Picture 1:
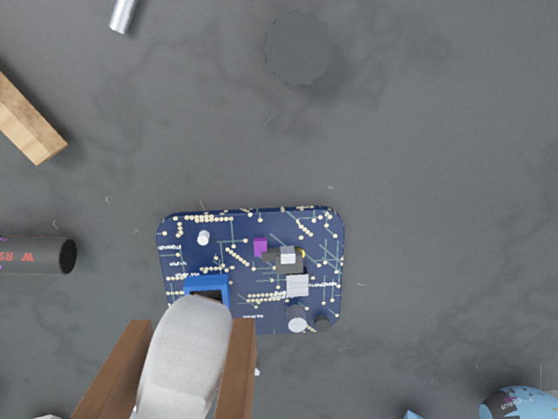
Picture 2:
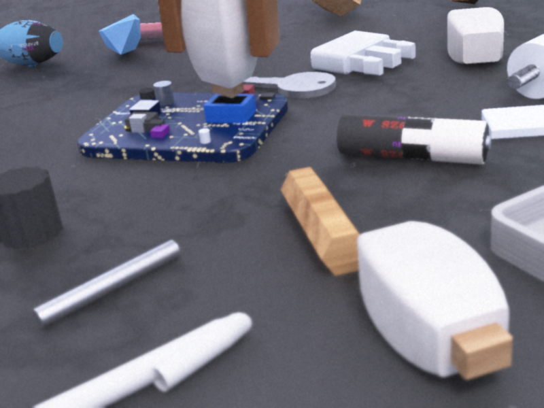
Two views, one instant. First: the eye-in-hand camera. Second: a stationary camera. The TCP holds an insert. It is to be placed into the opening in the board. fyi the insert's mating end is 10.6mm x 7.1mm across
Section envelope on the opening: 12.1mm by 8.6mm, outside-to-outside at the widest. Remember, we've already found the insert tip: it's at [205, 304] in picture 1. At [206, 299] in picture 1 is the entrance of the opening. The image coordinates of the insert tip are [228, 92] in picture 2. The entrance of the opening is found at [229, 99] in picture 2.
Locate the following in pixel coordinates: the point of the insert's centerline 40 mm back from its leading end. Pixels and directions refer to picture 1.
[178, 387]
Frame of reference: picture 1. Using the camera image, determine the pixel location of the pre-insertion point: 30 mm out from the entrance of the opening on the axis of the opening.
[194, 359]
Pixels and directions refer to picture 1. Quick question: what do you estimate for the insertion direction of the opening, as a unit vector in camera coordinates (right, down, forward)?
[-0.06, -0.42, 0.91]
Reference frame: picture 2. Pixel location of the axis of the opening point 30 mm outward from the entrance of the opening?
[219, 24]
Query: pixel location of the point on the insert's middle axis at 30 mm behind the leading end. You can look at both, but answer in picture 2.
[219, 18]
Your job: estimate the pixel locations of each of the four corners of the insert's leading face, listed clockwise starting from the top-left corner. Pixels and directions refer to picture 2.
[213, 92], [224, 86], [243, 91], [232, 98]
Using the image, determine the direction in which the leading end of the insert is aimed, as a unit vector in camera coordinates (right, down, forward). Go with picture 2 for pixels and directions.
[0.07, 0.83, 0.55]
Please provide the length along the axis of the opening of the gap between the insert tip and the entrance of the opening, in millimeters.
3 mm
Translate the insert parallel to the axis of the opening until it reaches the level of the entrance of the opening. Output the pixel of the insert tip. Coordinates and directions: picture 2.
[229, 99]
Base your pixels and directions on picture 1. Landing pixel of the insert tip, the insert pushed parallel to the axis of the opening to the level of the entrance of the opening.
[206, 299]
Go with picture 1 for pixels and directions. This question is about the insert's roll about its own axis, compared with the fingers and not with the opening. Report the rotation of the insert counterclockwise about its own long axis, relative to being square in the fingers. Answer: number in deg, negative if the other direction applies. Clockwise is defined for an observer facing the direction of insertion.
-21
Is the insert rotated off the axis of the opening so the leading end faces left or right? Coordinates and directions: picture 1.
right
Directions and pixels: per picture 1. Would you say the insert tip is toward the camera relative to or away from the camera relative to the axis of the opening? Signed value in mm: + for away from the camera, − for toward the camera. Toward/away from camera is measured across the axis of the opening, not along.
0
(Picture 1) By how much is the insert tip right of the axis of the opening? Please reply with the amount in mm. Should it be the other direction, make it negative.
0
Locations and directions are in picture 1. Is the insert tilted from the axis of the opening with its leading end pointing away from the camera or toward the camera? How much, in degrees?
away, 4°
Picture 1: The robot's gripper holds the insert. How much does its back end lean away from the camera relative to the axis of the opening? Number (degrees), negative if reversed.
-4
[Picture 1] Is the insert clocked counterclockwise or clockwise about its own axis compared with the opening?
clockwise
